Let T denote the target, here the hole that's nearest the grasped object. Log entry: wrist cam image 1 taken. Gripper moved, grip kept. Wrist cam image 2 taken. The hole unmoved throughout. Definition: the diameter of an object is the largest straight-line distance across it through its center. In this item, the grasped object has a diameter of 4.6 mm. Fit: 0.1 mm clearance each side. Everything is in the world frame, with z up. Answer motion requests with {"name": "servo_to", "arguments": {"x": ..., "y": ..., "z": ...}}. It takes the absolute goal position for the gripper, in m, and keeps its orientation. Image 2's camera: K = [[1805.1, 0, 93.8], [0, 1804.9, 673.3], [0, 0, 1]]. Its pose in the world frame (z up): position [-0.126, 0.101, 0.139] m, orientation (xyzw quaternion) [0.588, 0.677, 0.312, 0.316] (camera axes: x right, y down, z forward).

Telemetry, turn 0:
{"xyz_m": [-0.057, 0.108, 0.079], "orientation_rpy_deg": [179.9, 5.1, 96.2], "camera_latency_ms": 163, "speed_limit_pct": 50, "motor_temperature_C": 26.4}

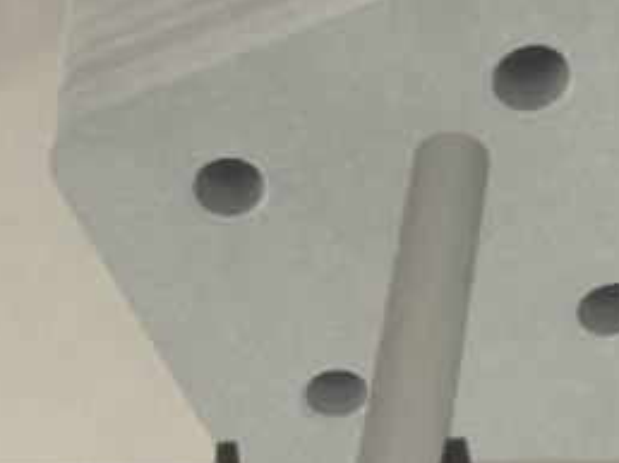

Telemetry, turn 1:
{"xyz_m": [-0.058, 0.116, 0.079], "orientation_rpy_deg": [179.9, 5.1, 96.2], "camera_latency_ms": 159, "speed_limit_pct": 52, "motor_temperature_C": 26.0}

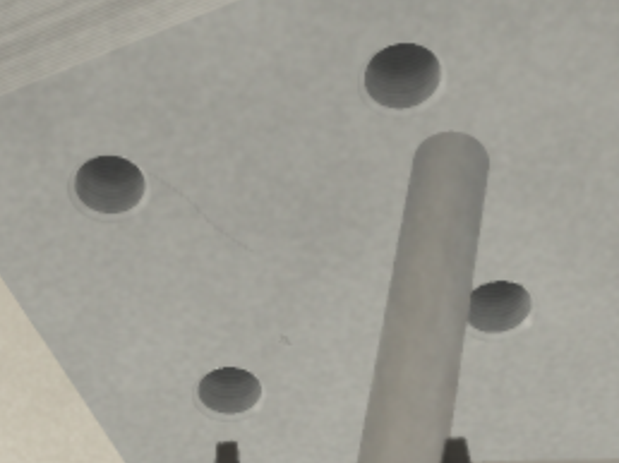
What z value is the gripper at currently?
0.079 m
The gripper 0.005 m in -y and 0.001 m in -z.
{"name": "servo_to", "arguments": {"x": -0.058, "y": 0.111, "z": 0.078}}
